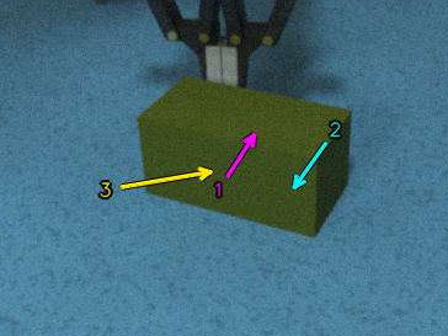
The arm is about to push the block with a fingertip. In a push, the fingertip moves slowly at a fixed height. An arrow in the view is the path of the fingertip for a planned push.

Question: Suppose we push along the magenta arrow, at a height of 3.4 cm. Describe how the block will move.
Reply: It slides, and turns counterclockwise by about 20° (seen from above).
